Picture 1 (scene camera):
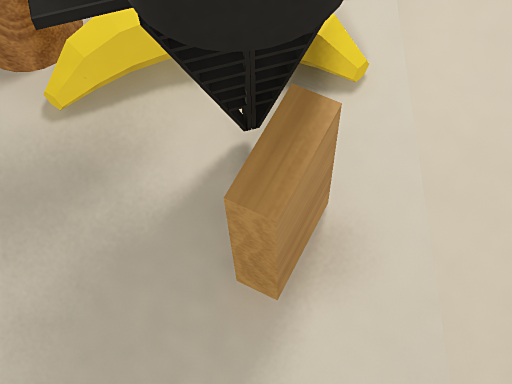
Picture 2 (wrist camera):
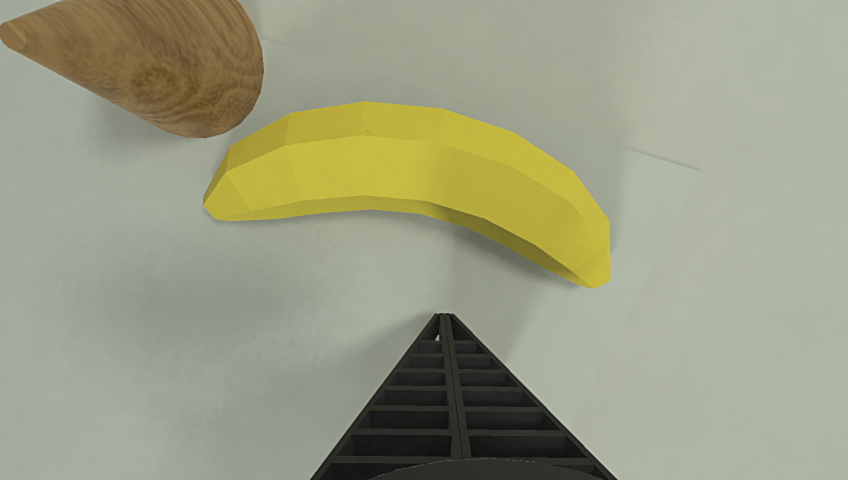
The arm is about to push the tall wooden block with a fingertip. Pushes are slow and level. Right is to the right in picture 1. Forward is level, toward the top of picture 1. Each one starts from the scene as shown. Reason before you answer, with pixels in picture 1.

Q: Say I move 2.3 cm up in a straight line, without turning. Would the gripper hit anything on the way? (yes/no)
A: Path of the gripper's tip: (249, 121) to (247, 90)
Height above the table: 1.2 cm to 3.5 cm
Nothing is in the way.
Answer: no

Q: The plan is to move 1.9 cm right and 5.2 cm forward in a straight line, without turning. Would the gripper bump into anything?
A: Path of the gripper's tip: (249, 121) to (289, 26)
Height above the table: 1.2 cm to 1.2 cm
After 3.3 cm, a finger hits the banana at (279, 52).
Answer: Yes.
